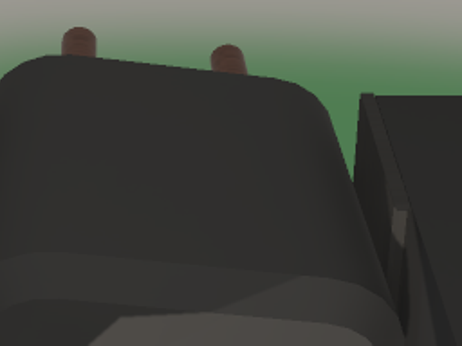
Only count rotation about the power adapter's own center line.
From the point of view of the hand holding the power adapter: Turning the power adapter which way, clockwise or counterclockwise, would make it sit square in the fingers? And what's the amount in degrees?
counterclockwise, 9.8°
